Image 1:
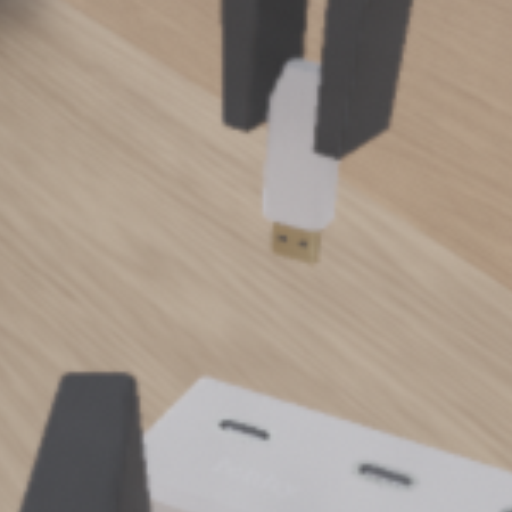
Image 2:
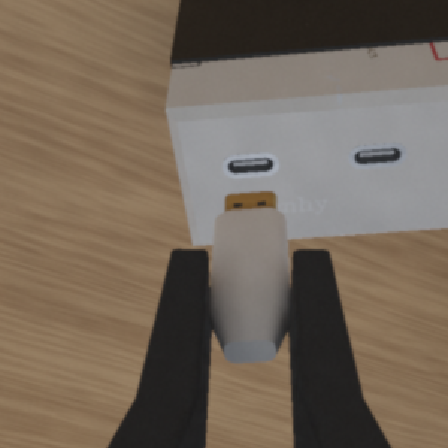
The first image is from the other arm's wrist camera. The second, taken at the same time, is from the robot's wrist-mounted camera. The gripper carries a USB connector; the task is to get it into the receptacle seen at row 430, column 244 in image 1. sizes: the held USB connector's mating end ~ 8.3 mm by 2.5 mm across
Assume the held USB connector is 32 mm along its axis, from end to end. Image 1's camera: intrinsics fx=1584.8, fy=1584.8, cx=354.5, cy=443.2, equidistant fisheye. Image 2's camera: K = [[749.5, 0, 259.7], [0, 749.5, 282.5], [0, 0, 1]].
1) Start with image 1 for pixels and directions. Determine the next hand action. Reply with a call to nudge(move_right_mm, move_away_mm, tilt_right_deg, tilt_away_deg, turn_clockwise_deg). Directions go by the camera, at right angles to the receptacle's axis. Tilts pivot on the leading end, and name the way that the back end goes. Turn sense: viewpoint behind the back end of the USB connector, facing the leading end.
nudge(-6.3, -10.8, 0, 0, 0)
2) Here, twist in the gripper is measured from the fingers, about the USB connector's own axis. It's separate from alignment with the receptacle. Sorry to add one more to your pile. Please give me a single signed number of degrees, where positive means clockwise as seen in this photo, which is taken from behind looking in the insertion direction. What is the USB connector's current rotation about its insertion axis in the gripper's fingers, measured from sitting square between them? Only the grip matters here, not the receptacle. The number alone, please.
-5.7
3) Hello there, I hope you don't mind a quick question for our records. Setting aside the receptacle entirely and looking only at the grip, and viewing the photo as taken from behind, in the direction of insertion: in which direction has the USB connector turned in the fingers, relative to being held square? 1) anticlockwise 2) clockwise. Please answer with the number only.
1
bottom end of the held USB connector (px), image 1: [294, 256]
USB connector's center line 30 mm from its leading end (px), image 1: [308, 81]
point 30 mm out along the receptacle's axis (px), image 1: [253, 267]
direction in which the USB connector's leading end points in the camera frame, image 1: [-0.08, 0.82, 0.56]
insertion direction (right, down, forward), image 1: [-0.08, 0.82, 0.56]
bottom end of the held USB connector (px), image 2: [250, 197]
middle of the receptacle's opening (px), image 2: [250, 165]
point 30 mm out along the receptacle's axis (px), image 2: [250, 269]
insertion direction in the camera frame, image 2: [-0.01, -0.69, 0.72]
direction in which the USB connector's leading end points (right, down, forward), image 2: [-0.01, -0.69, 0.72]
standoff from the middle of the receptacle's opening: 26.5 mm
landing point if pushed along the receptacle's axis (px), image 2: [251, 109]
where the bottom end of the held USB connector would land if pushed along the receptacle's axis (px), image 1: [284, 396]
